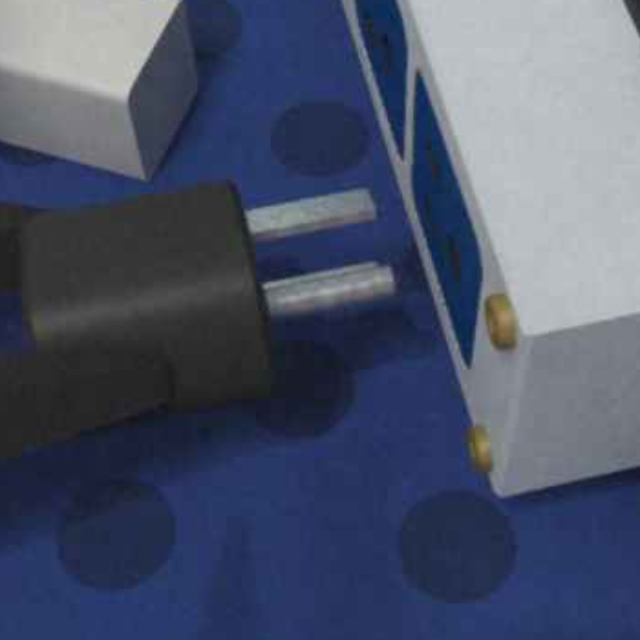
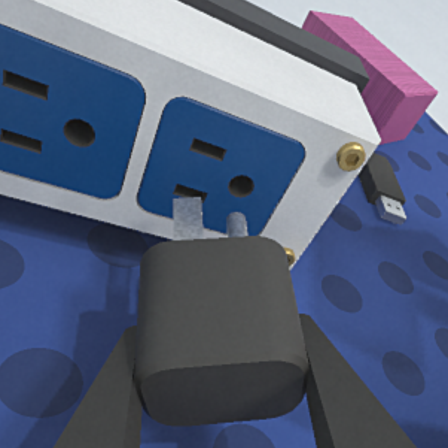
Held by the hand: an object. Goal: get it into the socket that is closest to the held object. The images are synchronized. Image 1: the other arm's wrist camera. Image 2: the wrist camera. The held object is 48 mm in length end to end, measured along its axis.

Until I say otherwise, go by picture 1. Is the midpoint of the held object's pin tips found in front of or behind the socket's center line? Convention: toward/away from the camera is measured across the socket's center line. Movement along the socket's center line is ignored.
behind
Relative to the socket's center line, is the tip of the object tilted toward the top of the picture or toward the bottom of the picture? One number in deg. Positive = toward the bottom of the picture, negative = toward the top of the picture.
0
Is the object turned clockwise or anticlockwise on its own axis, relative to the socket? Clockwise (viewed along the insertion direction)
anticlockwise
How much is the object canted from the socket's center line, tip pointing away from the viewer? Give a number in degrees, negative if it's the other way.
0
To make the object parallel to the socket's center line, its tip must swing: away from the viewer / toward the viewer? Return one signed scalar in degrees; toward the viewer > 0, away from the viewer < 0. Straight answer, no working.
0
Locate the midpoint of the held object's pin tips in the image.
(385, 258)
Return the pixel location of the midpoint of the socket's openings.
(442, 223)
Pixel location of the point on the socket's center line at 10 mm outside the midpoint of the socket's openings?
(372, 236)
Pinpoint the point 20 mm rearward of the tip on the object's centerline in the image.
(246, 286)
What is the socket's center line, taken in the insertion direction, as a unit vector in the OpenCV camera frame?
[0.97, -0.20, 0.15]
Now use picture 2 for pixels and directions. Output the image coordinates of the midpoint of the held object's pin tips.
(211, 220)
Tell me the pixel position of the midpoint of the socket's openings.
(219, 179)
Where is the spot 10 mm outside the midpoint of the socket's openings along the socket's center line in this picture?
(221, 205)
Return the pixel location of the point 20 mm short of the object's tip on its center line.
(216, 281)
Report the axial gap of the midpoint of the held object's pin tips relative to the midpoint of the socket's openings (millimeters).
8.1 mm
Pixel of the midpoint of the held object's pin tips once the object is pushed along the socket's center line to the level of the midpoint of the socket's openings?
(209, 198)
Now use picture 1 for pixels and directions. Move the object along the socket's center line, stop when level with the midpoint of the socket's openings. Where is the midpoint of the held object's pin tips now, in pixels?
(440, 247)
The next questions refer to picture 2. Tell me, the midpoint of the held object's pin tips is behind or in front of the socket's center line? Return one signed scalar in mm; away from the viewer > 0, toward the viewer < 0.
5.5
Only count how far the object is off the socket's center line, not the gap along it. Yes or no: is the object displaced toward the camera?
No
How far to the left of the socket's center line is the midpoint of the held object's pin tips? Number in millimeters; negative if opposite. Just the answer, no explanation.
2.7
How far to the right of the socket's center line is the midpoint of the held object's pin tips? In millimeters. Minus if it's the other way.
-2.7
